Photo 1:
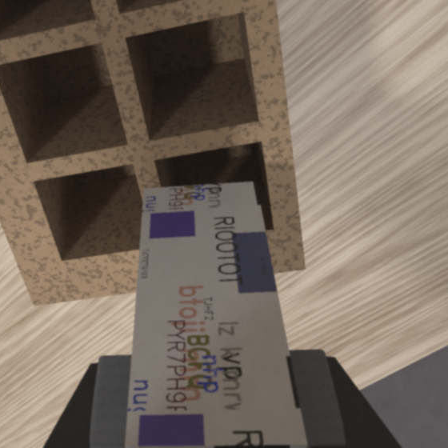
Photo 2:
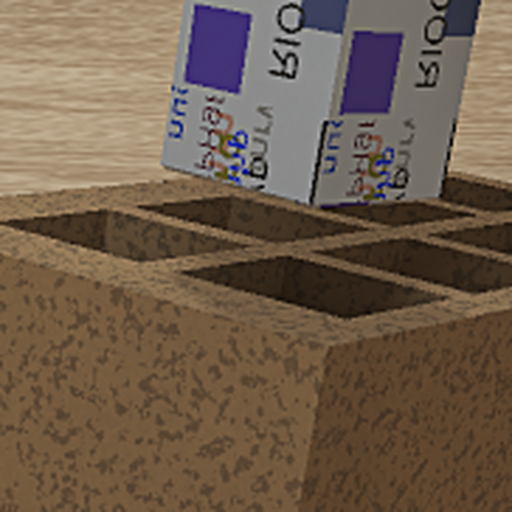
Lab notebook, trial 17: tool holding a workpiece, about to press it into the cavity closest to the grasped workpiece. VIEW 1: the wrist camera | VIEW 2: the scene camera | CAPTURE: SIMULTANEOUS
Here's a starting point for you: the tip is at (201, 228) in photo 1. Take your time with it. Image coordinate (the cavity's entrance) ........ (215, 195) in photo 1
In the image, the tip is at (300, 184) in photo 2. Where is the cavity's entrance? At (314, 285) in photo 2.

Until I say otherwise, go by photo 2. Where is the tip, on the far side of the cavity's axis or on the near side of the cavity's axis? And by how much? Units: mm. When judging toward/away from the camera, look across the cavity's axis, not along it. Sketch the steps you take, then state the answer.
Photo 2: tip at (300, 184), cavity at (314, 285)
Photo 1: tip at (201, 228), cavity at (215, 195)
Let g be the gap along the axis, d the offset away from photo 2's camera, and s the offset to the right in photo 2
s ≈ -3.8 mm
In photo 2 it looks 11.5 mm out along the axis: 0.98 g + 0.19 d = 11.5
In photo 1 it looks 7.2 mm out along the axis: 0.54 g - 0.68 d - 0.5 s = 7.2
Solving: g = 11.5 mm, d = 1.3 mm
Answer: Far side, 1.3 mm

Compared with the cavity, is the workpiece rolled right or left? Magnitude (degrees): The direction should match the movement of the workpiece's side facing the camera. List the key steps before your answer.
Across its tip, its midline runs from (229, 166) to (375, 204)
Matched to the cavity, that would run from (222, 167) to (381, 203)
So it's rolled about 7° left
Answer: Left, 7°

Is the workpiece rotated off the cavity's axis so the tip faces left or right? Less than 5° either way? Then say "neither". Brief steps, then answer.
Tip at (300, 184)
10 mm back along its center line: (314, 100)
If it were straight, that would be at (314, 100)
The difference has a component of 0.0 px left
At about 8.49 px/mm, that's 0.0 / 8.49 = 0.0 mm
Its rear end leans asin(0.0 / 10) = 0° that way
Answer: neither
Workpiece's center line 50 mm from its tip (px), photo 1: (212, 402)
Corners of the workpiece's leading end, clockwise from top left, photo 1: (146, 189), (253, 182), (253, 266), (155, 270)
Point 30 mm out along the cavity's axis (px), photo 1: (223, 274)
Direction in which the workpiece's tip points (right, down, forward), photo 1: [0.08, -0.55, 0.83]
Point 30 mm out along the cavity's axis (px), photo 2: (359, 31)
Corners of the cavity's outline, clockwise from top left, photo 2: (173, 272), (287, 255), (455, 298), (346, 319)
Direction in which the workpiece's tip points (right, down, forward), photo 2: [-0.10, 0.91, 0.40]
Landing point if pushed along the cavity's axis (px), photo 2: (283, 278)
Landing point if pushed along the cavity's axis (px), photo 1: (200, 201)
